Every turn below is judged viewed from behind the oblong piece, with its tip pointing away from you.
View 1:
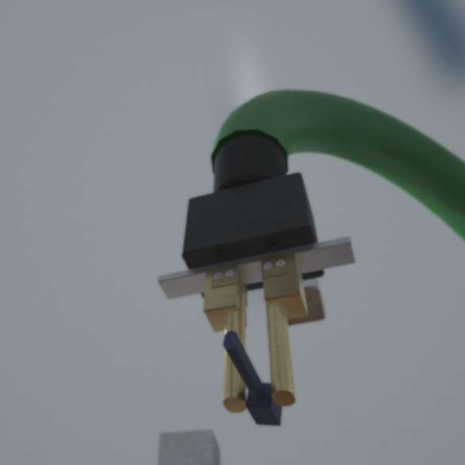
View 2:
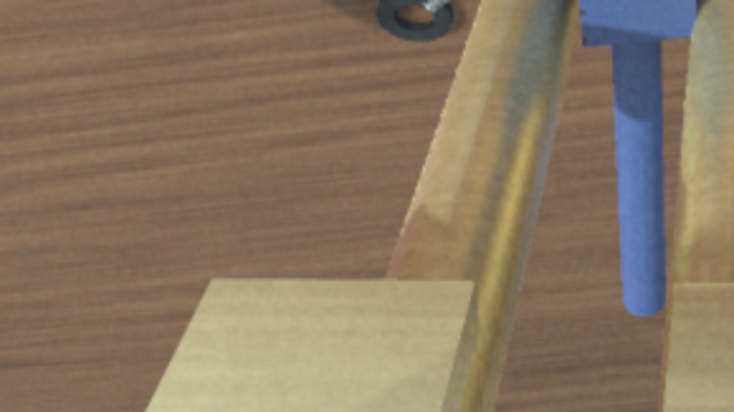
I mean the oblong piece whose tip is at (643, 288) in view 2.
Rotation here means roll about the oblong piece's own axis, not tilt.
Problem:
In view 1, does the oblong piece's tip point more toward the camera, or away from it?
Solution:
toward
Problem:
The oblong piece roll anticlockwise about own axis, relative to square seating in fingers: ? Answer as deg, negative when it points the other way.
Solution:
10
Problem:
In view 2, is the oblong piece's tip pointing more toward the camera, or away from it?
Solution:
away
